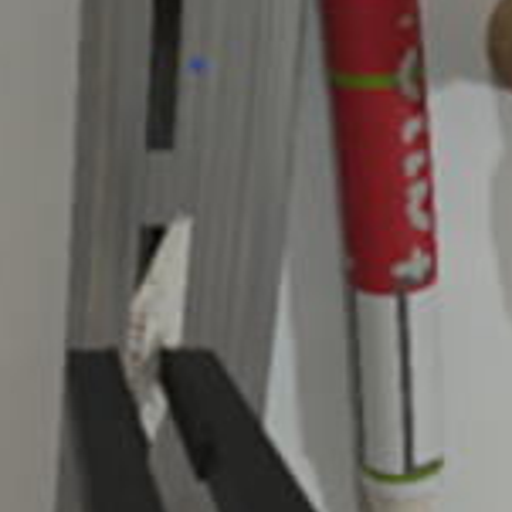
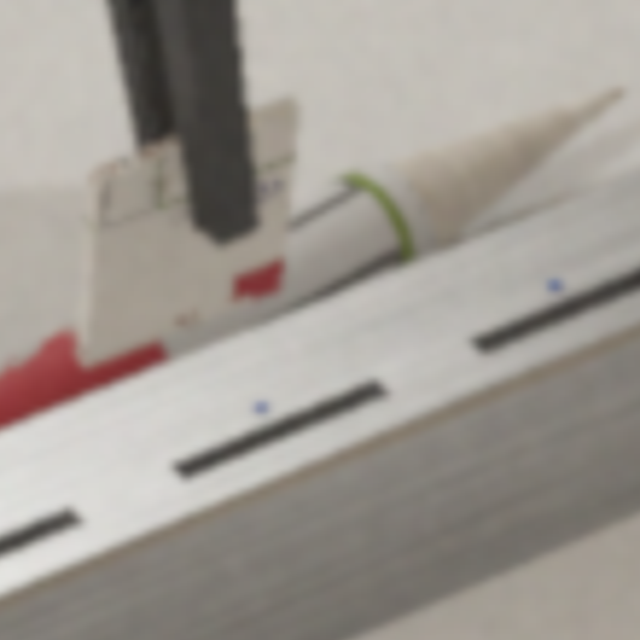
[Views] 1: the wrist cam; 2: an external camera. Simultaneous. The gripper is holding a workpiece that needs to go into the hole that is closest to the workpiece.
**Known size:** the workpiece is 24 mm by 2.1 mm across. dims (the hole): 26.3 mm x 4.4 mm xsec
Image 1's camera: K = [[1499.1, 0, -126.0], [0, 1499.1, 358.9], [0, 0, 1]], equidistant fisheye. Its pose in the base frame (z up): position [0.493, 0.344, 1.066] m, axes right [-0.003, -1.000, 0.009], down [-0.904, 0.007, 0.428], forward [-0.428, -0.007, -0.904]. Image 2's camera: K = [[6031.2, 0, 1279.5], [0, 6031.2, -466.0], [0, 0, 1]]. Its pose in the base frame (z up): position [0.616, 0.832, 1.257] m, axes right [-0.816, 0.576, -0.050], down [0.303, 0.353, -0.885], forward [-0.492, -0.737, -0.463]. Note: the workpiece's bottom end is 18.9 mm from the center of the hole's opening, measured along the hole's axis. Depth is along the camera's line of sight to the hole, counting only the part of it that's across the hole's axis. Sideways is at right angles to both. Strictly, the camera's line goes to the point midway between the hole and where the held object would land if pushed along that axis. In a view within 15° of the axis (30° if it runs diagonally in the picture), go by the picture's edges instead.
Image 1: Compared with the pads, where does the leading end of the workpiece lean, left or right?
Right

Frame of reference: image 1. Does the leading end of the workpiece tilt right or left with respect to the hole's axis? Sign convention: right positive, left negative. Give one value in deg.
19.0

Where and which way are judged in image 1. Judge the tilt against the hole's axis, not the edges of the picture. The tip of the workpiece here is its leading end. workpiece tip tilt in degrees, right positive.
19.0

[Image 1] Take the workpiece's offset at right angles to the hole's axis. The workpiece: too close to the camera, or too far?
Too close

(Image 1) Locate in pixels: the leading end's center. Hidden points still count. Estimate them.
(177, 296)

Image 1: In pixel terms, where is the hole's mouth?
(148, 306)

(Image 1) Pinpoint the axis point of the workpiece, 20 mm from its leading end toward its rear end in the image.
(151, 356)

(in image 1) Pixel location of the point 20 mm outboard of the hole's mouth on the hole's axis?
(172, 362)

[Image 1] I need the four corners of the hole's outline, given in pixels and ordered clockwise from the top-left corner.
(139, 225), (168, 226), (155, 383), (128, 383)

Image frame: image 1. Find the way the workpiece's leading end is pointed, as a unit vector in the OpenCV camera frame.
[0.34, -0.42, 0.84]

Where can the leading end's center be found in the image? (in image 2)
(180, 322)

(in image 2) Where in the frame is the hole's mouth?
(281, 429)

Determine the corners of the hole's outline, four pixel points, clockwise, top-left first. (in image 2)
(166, 464), (375, 377), (393, 394), (184, 482)

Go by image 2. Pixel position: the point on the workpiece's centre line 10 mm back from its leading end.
(184, 266)

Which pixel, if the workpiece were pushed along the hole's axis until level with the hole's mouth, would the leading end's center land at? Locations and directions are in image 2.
(202, 461)

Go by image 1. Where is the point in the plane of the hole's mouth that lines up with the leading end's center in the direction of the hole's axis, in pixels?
(153, 247)
